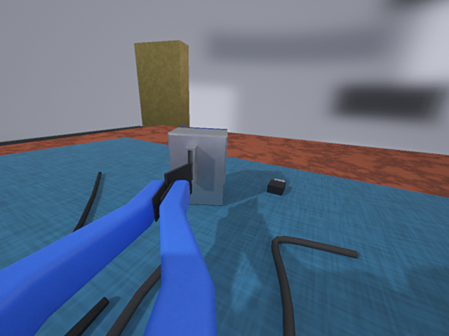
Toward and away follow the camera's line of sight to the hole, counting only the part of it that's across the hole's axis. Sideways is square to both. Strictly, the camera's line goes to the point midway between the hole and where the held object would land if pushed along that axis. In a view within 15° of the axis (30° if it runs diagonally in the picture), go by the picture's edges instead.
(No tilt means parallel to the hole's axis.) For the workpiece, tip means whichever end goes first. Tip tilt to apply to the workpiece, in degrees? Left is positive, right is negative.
+17°

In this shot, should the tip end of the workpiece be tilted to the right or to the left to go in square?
It should be tilted to the left.

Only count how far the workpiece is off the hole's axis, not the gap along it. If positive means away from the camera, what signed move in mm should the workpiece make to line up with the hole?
-3.6 mm

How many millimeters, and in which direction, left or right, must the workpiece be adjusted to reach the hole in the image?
4.5 mm, left

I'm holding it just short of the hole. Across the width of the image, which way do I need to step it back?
To the left.

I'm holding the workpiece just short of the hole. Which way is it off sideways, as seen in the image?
Right.
